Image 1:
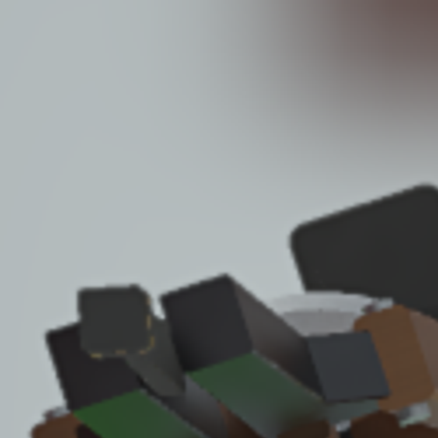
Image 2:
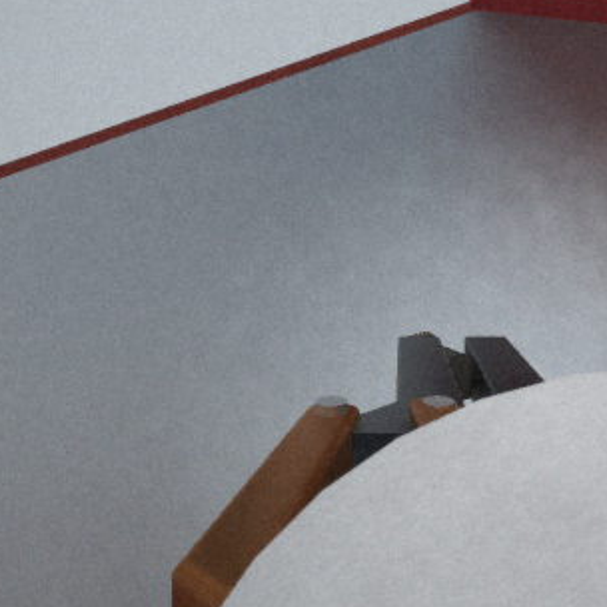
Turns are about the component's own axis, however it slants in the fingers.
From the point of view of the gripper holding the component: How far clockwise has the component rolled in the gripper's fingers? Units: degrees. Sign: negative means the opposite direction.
-14
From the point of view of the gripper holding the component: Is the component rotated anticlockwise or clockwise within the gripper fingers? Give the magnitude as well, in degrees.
14 deg anticlockwise
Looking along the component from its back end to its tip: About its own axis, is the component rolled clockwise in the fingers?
No
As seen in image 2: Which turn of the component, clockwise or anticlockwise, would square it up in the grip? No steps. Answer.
Clockwise
